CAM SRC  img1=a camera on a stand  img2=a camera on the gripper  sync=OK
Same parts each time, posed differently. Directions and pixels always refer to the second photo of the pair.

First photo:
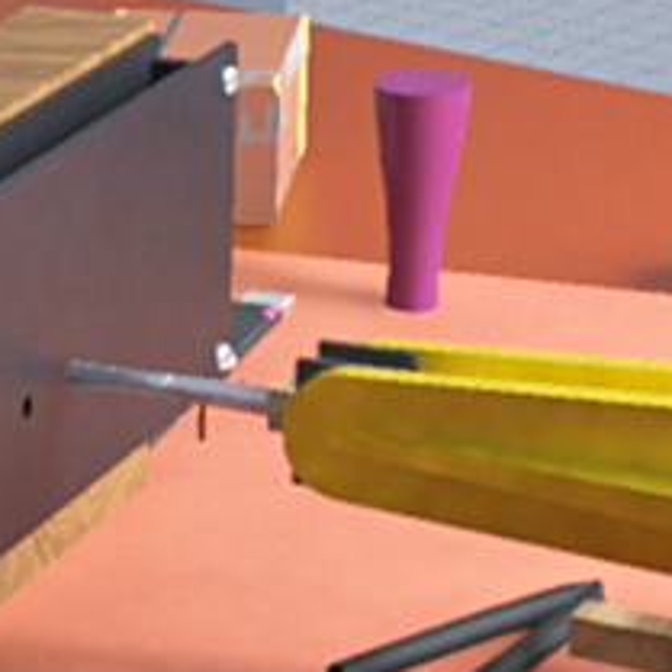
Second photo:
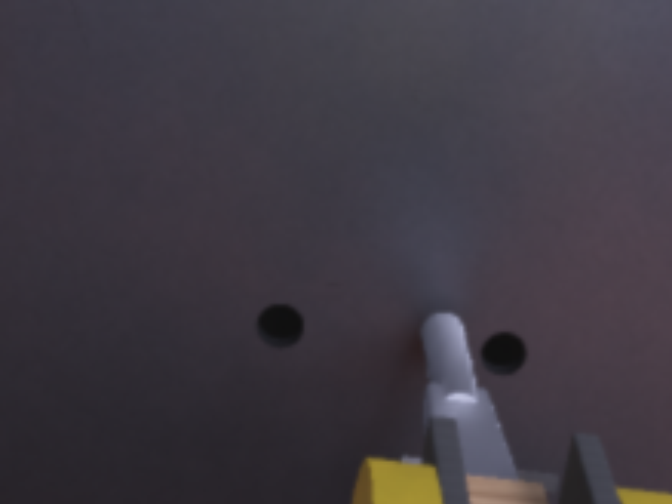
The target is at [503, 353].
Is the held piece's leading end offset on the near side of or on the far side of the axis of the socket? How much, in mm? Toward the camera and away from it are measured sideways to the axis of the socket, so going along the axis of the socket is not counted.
3.8 mm to the near side
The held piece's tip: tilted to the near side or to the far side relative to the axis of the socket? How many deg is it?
0°

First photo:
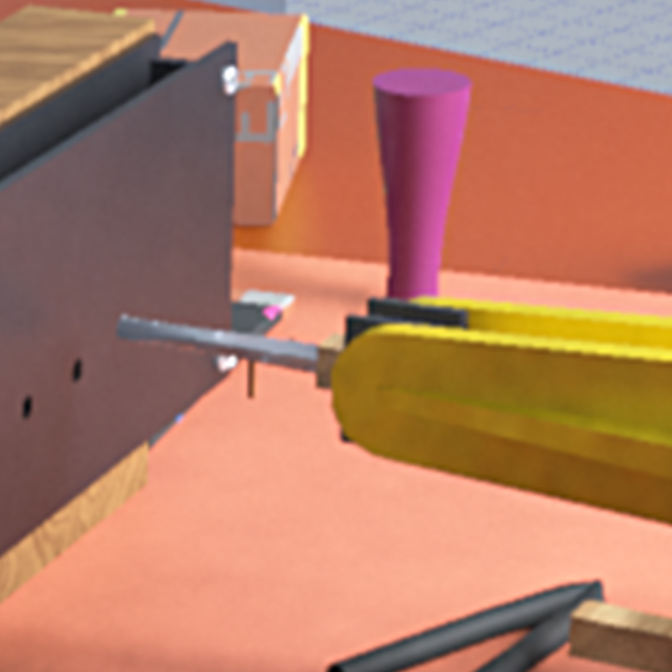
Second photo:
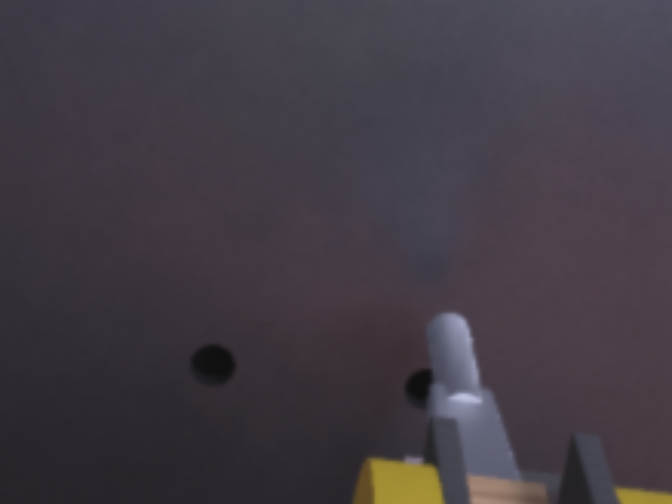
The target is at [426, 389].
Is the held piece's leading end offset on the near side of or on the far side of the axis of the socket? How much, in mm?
8.3 mm to the near side
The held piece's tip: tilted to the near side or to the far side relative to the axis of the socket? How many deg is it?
0°
